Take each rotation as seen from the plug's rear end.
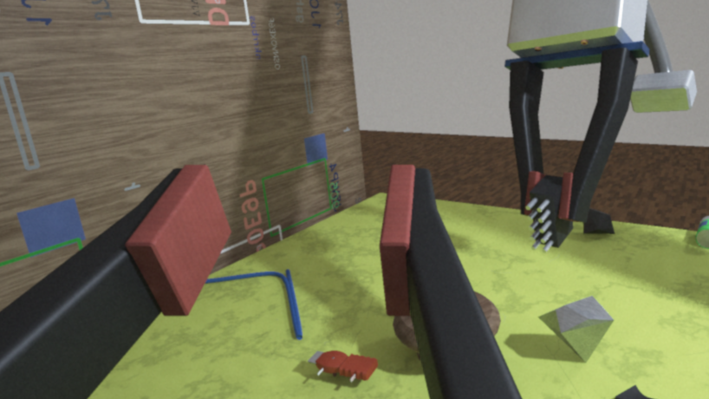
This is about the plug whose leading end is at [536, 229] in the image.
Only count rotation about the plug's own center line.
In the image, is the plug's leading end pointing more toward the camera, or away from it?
toward

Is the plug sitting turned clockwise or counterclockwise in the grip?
counterclockwise
